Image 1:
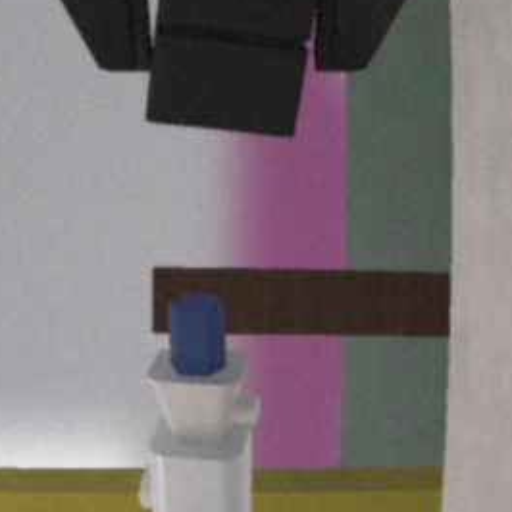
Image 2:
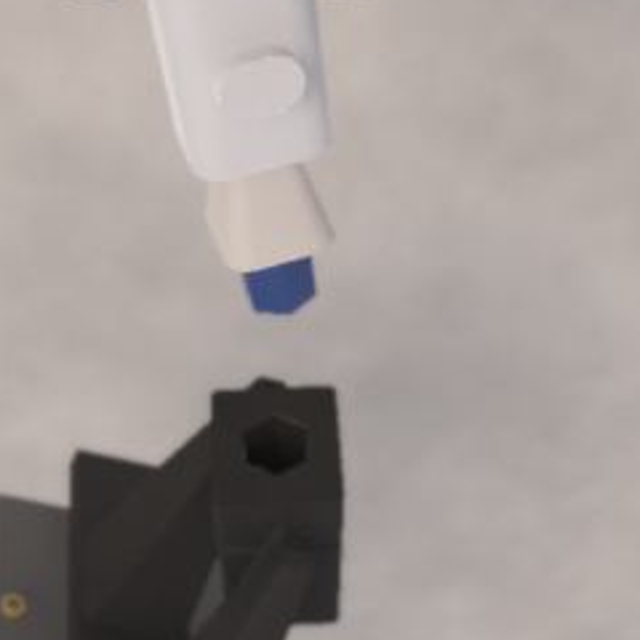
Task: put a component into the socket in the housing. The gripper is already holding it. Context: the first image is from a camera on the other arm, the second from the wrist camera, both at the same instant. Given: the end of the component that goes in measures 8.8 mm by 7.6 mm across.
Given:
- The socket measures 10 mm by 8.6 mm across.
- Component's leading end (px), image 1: (196, 303)
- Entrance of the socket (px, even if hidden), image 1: (217, 111)
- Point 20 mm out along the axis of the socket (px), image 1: (199, 245)
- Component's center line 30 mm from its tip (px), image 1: (202, 472)
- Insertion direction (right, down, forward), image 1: [0.14, -0.84, -0.52]
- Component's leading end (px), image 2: (280, 293)
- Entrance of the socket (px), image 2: (275, 443)
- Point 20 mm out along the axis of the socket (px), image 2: (271, 352)
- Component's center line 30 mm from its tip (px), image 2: (242, 73)
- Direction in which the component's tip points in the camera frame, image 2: [0.13, 0.69, 0.71]
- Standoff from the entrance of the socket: 30.1 mm
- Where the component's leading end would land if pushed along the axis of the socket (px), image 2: (285, 438)
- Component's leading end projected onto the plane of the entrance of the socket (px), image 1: (222, 109)
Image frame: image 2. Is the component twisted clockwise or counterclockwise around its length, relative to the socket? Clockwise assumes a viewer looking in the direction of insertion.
Counterclockwise
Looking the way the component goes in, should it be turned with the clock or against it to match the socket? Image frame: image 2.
With it
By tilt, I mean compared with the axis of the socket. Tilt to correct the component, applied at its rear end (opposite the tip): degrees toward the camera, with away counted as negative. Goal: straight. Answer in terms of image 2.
8°
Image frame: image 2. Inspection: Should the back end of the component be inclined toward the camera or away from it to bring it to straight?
The back end should be inclined 8° toward the camera.
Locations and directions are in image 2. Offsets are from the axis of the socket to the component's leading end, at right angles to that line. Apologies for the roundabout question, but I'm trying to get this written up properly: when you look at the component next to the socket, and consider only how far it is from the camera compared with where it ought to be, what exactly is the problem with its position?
It's too far from the camera
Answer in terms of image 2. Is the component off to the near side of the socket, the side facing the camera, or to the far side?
far
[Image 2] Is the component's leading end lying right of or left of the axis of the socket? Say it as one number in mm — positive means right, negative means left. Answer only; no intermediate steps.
1.4
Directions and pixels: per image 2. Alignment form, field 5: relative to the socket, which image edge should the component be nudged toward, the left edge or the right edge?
Left edge
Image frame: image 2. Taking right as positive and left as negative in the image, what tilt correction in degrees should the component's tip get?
-6°
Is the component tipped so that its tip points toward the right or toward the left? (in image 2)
Its tip points toward the right.
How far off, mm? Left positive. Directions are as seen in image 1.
-0.7 mm
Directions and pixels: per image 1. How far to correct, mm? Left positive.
0.7 mm
